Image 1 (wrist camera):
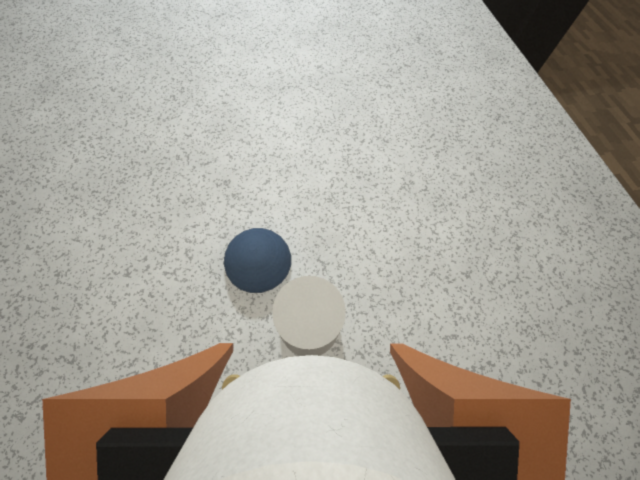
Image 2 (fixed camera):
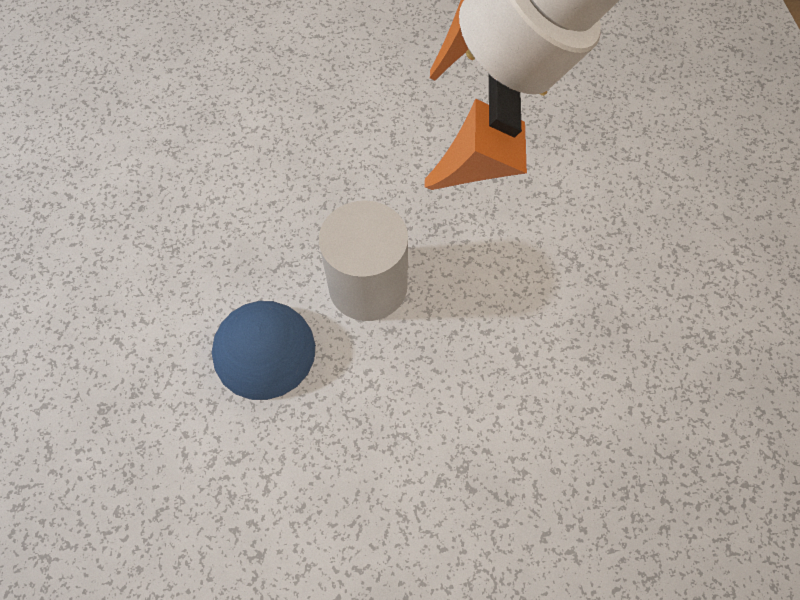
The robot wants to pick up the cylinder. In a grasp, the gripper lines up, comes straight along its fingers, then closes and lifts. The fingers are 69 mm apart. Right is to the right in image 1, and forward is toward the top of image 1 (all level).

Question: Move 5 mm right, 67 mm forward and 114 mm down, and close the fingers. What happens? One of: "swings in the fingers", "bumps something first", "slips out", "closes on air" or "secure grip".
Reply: slips out
